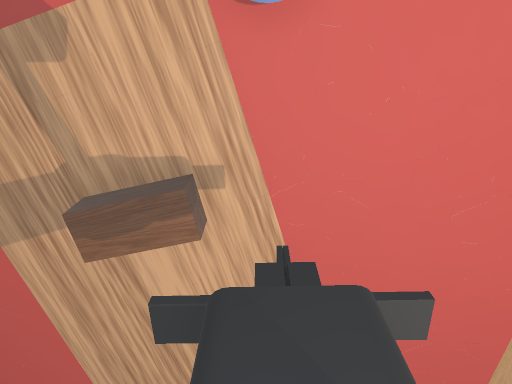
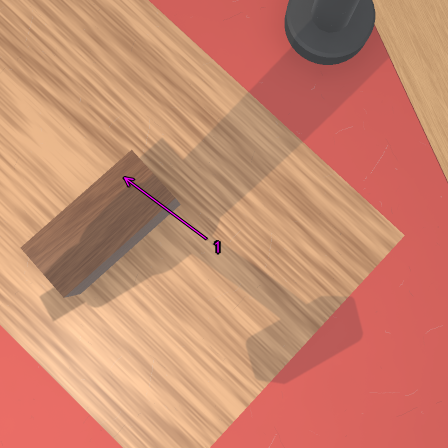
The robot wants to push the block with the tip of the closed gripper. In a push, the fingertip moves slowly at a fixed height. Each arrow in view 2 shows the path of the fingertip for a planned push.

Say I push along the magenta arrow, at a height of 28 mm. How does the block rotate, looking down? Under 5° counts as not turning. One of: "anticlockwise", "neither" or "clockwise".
anticlockwise
